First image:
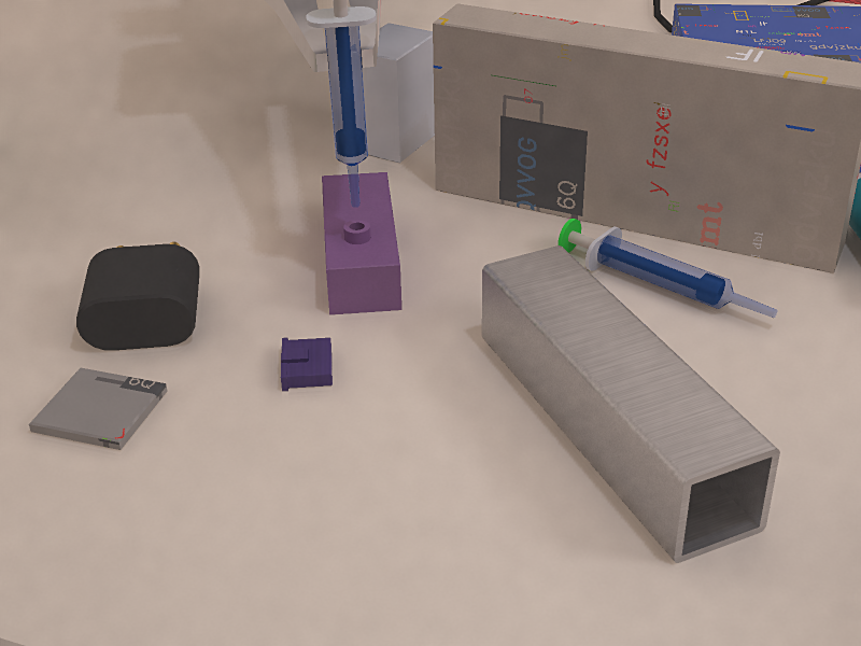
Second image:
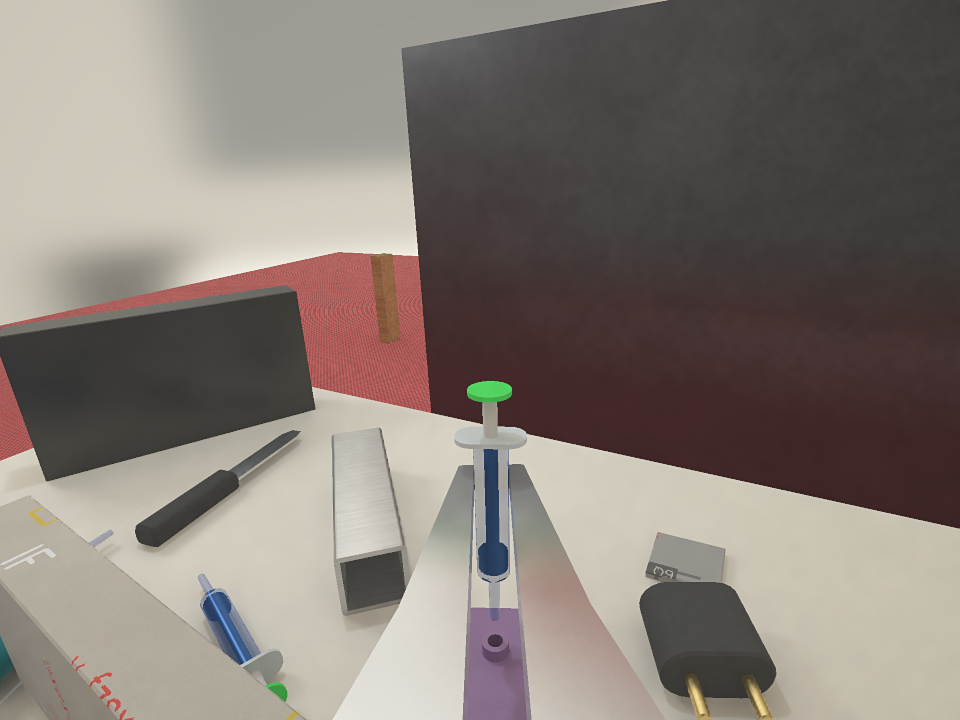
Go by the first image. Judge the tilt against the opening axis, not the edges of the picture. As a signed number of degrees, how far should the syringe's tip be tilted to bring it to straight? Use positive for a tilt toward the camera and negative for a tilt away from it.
+2°

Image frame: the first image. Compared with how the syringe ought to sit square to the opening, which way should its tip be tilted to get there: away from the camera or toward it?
Toward it

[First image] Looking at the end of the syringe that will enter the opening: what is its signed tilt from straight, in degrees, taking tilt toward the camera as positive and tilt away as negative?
-2°

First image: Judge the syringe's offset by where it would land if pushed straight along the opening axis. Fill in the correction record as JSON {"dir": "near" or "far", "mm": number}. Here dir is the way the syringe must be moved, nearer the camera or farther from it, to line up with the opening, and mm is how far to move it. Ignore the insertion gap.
{"dir": "far", "mm": 1.1}

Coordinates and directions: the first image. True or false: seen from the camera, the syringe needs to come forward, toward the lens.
False

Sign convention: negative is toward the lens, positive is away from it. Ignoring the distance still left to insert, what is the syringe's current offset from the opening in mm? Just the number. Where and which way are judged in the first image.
-1.1
